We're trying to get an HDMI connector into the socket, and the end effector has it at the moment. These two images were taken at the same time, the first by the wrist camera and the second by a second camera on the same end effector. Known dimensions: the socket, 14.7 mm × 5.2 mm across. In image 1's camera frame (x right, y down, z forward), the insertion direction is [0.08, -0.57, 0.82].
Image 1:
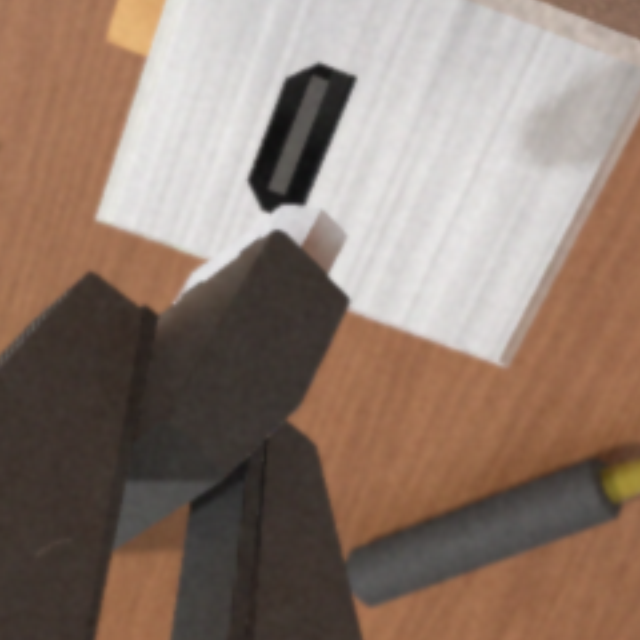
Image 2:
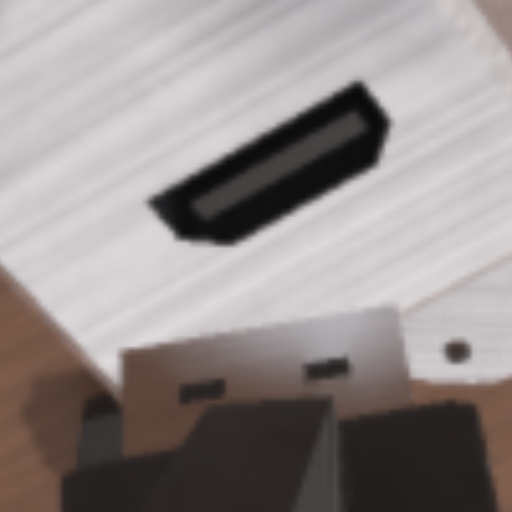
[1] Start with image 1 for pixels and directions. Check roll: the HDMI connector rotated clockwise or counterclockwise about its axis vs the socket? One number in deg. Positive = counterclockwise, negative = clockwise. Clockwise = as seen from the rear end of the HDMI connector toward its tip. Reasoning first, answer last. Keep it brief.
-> Across its tip, its midline runs from x=238, y=238 to x=282, y=282
Matched to the socket, that would run from x=231, y=246 to x=289, y=273
So it's rolled about 26° clockwise
So: -26
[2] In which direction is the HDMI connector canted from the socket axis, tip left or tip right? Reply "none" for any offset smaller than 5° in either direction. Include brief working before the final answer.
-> Tip at x=260, y=260
20 mm back along its center line: x=161, y=432
If it were straight, that would be at x=207, y=439
The difference has a component of 46.5 px left
At about 16.38 px/mm, that's 46.5 / 16.38 = 2.8 mm
Its rear end leans asin(2.8 / 20) = 8° that way, so its tip points right
So: Right
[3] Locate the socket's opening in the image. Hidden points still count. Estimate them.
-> x=296, y=141
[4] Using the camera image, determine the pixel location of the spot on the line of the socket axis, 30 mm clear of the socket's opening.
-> x=228, y=370
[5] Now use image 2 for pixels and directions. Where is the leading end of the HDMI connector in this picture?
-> x=266, y=355
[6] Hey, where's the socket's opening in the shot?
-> x=277, y=173
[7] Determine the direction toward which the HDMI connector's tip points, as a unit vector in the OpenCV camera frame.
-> [-0.19, -0.70, 0.69]
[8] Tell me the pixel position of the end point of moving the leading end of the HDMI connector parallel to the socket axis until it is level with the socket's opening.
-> x=278, y=175
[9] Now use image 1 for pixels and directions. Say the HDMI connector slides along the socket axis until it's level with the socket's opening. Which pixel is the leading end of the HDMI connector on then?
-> x=295, y=140
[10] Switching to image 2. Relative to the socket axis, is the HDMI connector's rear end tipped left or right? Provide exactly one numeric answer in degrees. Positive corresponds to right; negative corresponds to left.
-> 7
